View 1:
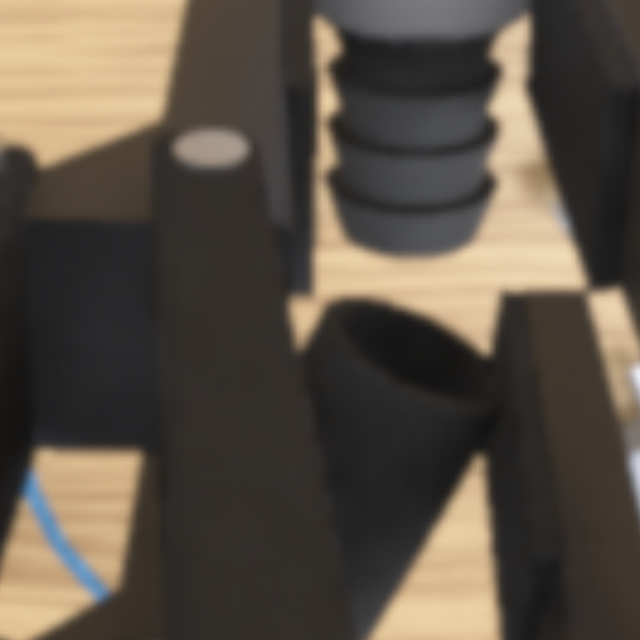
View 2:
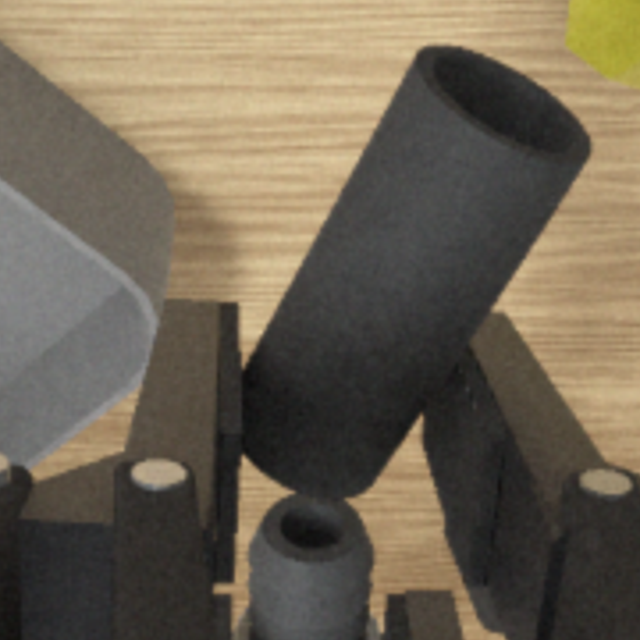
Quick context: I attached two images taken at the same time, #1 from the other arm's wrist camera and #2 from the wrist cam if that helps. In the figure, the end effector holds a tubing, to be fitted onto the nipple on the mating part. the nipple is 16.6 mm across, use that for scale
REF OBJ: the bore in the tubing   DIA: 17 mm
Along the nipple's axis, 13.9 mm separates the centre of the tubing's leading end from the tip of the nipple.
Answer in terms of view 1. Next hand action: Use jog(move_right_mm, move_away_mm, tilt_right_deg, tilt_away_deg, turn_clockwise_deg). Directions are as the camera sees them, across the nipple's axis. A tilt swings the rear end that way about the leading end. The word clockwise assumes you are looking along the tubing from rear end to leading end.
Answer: jog(-1.3, -1.8, 23, 3, 0)

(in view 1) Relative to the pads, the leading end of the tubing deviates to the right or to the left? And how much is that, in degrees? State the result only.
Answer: Right, 20 degrees
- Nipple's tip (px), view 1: [409, 231]
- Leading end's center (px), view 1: [417, 351]
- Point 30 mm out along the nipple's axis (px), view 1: [397, 495]
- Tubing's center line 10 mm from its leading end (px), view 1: [374, 431]
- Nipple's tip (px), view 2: [312, 526]
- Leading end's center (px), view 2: [302, 436]
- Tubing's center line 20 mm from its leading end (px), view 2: [376, 316]
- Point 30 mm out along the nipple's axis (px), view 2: [319, 339]
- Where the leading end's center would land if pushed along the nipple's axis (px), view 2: [300, 517]
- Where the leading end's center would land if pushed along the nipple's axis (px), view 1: [423, 224]

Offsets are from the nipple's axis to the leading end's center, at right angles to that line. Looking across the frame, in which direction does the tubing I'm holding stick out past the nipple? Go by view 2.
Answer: To the left.

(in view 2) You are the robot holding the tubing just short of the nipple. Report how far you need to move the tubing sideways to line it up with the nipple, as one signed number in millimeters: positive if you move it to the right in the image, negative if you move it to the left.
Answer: +1.6 mm
